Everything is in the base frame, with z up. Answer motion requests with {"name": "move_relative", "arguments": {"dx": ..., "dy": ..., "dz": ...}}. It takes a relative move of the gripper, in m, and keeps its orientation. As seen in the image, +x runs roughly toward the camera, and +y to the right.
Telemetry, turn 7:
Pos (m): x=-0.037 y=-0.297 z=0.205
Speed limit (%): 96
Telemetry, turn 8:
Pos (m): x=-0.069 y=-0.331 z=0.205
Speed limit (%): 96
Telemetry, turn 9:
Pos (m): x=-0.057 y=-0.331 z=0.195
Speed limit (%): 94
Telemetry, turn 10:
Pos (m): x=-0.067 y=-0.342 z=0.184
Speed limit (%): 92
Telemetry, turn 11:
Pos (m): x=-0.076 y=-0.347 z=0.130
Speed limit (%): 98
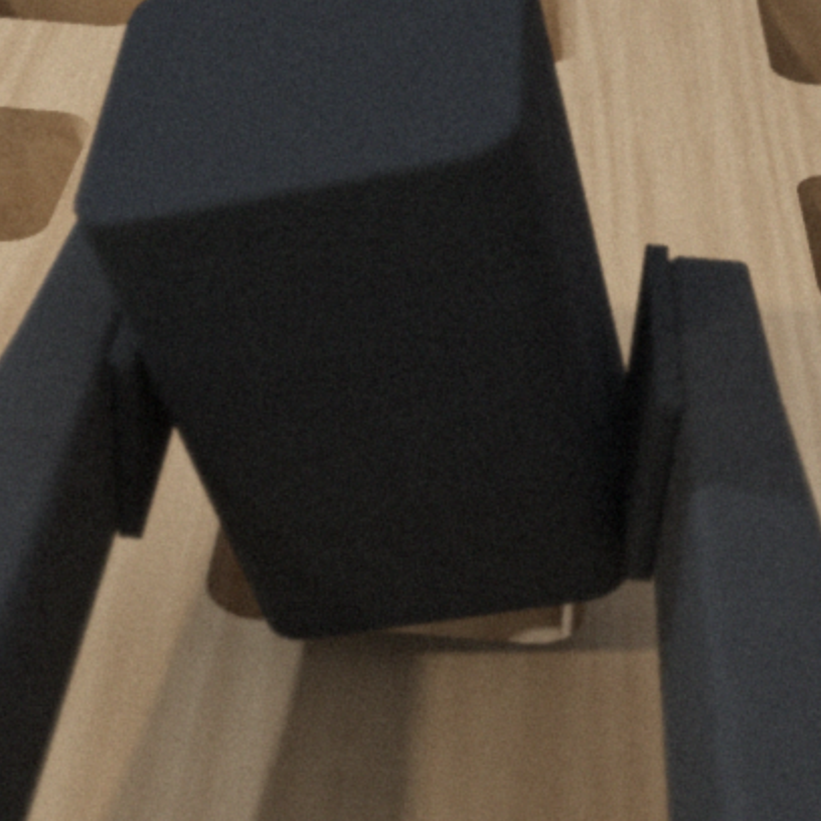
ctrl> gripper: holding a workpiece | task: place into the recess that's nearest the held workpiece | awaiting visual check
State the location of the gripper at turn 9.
x=-0.057 y=-0.331 z=0.195

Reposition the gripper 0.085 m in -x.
{"name": "move_relative", "arguments": {"dx": -0.085, "dy": 0.000, "dz": 0.000}}

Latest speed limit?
98%

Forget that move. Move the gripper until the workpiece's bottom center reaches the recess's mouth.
{"name": "move_relative", "arguments": {"dx": -0.006, "dy": -0.004, "dz": -0.008}}
